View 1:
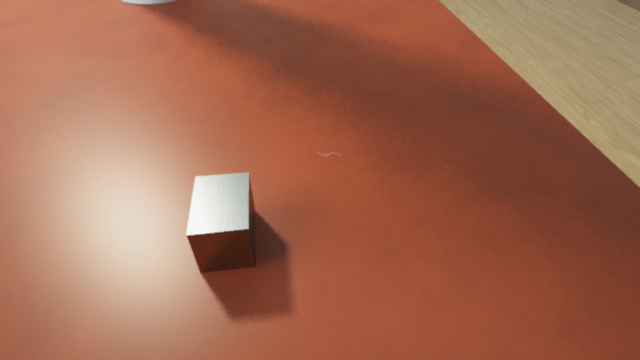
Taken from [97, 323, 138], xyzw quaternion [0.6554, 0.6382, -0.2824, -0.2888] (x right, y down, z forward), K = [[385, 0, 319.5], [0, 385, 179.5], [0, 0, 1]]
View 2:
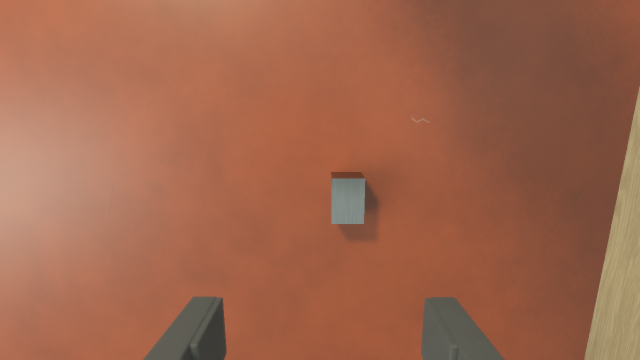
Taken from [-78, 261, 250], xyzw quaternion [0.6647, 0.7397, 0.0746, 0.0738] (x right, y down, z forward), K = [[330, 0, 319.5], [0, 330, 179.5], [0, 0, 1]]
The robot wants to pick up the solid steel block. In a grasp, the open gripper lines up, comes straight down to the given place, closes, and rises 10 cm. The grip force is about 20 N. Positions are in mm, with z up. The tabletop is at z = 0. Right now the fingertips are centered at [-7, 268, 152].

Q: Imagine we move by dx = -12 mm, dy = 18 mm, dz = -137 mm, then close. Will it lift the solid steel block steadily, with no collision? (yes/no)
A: yes

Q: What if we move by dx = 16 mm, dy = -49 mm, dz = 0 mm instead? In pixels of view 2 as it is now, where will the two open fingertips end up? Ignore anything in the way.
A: [80, 350] and [271, 351]

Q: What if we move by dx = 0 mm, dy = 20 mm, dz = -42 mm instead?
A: [294, 271] and [438, 271]
